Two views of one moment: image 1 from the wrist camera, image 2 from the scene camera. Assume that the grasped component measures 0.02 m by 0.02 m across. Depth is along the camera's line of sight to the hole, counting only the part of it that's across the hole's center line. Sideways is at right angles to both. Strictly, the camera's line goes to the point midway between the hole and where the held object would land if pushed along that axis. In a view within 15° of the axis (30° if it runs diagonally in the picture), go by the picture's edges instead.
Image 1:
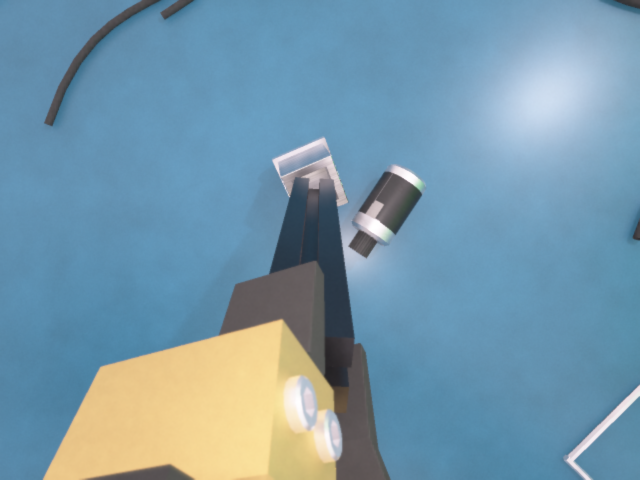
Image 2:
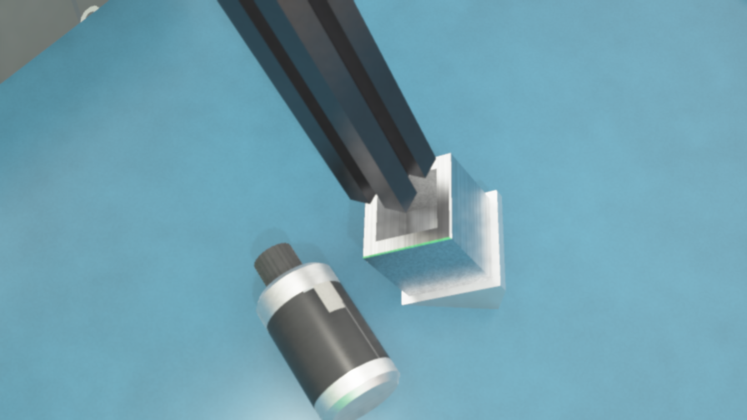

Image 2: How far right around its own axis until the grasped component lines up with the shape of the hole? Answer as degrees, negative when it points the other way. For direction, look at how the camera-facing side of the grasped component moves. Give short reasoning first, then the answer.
Across its tip, its midline runs from (377, 206) to (408, 153)
Matched to the hole, that would run from (390, 206) to (395, 153)
So it's rolled about 25° left
Answer: 25
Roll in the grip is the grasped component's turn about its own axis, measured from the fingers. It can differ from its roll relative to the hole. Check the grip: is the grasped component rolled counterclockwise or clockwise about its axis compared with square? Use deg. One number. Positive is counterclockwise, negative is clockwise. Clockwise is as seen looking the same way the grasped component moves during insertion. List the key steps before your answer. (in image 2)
Across its tip, its midline runs from (377, 206) to (408, 153)
Square in the fingers, that would run from (391, 206) to (395, 153)
So it's rolled about 26° clockwise
Answer: -26
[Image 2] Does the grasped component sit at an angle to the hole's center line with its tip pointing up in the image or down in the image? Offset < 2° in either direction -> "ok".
down
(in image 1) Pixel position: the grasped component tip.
(313, 196)
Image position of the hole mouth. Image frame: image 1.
(315, 190)
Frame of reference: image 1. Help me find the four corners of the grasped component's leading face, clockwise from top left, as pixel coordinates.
(295, 177), (333, 179), (331, 215), (293, 213)
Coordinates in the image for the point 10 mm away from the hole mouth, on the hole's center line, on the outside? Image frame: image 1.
(318, 196)
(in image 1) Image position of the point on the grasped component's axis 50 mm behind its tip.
(311, 232)
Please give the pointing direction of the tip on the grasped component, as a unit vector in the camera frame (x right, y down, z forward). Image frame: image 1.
[0.00, -0.39, 0.92]
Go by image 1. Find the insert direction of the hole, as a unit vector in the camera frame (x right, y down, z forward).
[-0.15, -0.45, 0.88]
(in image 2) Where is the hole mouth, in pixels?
(406, 204)
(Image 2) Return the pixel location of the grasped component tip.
(393, 179)
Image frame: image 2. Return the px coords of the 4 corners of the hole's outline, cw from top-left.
(377, 183), (436, 168), (437, 227), (375, 241)
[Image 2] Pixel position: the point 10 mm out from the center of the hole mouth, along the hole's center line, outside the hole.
(390, 189)
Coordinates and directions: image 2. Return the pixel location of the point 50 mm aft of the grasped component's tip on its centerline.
(324, 63)
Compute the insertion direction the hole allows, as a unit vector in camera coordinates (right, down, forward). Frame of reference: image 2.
[0.48, 0.45, 0.75]
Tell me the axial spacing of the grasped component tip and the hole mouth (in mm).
11.2 mm
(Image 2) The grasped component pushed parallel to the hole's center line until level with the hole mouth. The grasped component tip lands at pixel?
(410, 196)
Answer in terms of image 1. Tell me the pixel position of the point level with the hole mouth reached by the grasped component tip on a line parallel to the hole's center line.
(310, 189)
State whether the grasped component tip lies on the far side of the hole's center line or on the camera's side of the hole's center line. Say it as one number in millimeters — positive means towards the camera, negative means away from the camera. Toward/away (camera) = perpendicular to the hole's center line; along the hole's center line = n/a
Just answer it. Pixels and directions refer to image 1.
1.4
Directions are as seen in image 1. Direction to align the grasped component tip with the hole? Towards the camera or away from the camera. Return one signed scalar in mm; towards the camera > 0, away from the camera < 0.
-1.4
